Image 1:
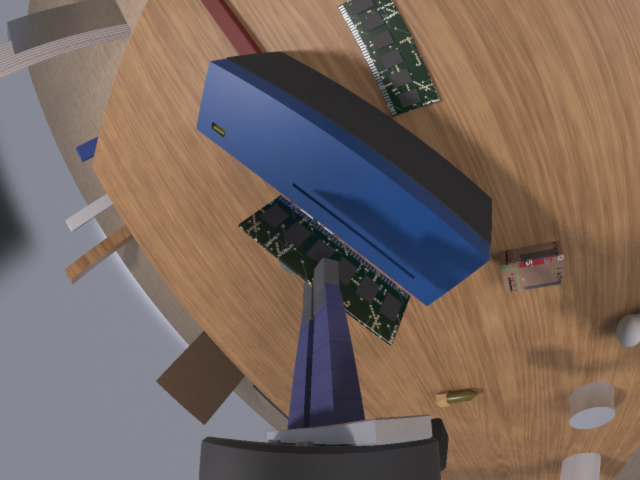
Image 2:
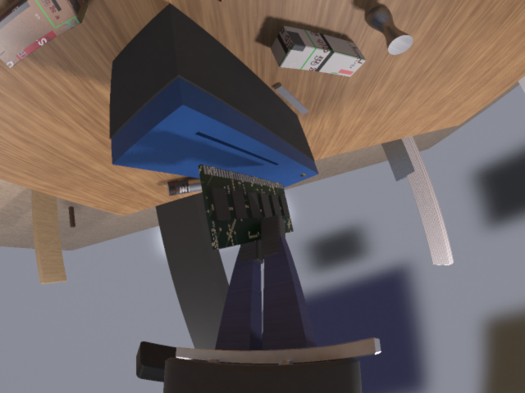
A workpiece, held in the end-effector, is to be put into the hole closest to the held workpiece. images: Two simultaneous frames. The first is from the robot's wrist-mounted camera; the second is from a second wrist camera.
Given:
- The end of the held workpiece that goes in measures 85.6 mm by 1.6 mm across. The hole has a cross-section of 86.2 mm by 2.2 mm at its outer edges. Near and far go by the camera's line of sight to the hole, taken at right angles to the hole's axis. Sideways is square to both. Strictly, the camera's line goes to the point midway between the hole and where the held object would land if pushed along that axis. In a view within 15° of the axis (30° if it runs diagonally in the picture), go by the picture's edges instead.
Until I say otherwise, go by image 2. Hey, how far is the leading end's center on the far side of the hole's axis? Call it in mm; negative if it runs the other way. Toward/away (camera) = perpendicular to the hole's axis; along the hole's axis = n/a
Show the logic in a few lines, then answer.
Image 2: leading end at [251, 176], hole at [247, 152]
Image 1: leading end at [345, 245], hole at [353, 230]
Let g be the gap along the axis, d the offset away from image 2's camera, and s the offset to the right in image 2
s ≈ -1.6 mm
In image 2 it looks 13.4 mm out along the axis: 0.93 g + 0.38 d = 13.4
In image 1 it looks 1.4 mm across the axis (right is positive): -0.9 d - 0.43 s = 1.4
Solving: g = 14.7 mm, d = -0.8 mm
Answer: -0.8

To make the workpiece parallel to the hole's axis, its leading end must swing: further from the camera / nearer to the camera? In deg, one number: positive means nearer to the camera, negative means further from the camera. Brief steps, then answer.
If it were straight, the workpiece would be seen about 74° from end-on
It's seen about 76° from end-on
Its tail end leans 76 - 74 = 2° further from the camera, so its leading end points nearer to the camera
Answer: -2
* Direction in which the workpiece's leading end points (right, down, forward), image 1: [0.45, -0.48, 0.75]
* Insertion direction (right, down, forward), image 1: [0.48, -0.54, 0.69]
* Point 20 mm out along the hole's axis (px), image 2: [257, 184]
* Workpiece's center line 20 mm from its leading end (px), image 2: [259, 212]
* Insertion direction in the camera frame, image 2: [-0.28, -0.94, 0.19]
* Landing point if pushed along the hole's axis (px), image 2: [244, 152]
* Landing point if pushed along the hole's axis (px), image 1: [356, 231]
